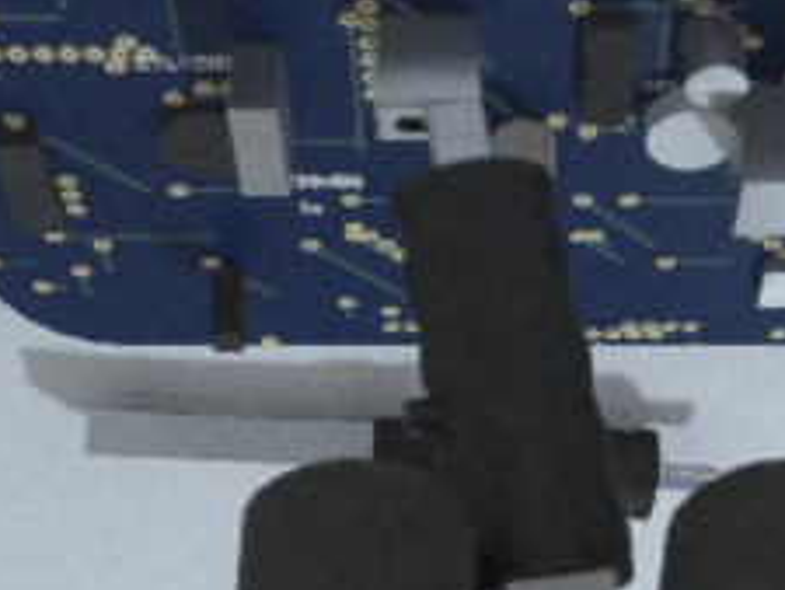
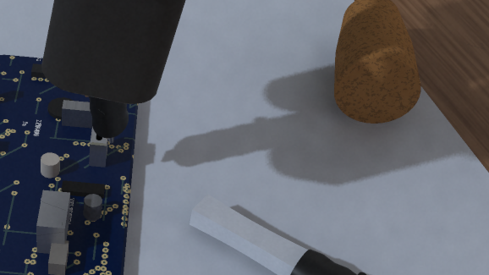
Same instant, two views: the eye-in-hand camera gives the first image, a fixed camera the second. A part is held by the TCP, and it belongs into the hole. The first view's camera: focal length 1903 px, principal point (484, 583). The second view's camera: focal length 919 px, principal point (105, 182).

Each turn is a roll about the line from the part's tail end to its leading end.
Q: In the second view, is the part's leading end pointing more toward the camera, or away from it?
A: Away
